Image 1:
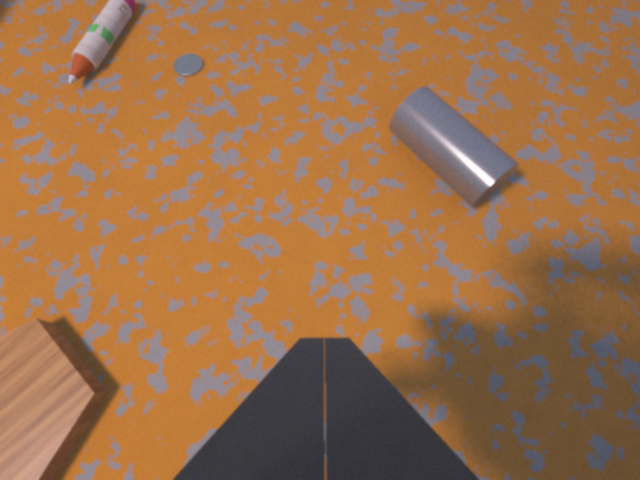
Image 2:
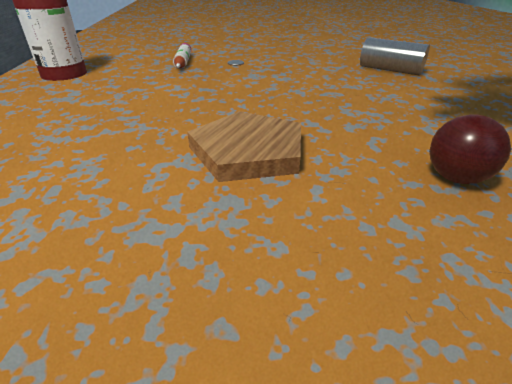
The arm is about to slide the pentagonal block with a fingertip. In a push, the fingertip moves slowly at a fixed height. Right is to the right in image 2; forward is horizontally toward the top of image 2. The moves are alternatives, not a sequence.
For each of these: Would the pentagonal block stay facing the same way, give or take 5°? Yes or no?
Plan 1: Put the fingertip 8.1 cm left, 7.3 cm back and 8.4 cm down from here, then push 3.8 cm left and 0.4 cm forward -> Yes
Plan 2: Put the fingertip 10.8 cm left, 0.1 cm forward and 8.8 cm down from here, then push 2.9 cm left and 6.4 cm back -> Yes
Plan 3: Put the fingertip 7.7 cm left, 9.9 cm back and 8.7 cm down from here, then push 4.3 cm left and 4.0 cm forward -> No
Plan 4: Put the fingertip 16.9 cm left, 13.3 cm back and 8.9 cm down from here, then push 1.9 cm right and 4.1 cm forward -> Yes
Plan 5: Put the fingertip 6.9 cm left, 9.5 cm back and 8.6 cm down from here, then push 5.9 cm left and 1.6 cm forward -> No
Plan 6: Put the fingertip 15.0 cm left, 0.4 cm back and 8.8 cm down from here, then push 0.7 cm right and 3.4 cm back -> Yes
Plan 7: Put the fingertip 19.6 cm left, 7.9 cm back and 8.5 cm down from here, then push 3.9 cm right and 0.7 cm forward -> Yes
